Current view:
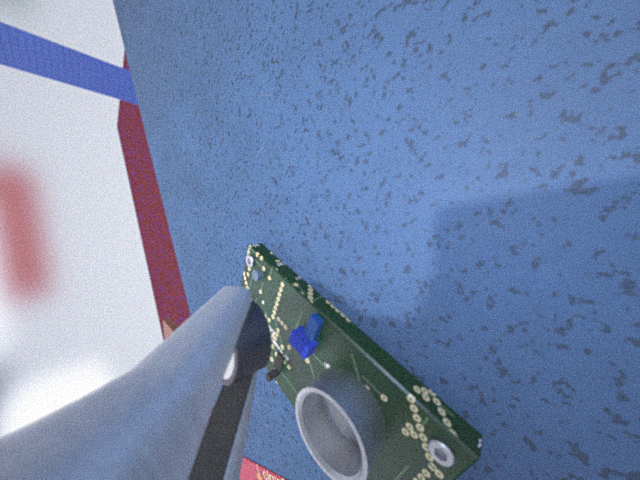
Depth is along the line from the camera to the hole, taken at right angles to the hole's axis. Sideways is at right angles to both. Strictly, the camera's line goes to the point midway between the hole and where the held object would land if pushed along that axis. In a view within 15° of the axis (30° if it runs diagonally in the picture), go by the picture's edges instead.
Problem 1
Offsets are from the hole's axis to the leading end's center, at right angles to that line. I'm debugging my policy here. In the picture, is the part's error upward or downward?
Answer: Upward

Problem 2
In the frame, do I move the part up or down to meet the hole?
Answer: down

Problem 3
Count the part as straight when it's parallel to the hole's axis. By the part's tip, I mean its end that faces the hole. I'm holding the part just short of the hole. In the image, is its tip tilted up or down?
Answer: Down

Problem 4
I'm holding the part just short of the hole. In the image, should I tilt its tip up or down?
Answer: Up
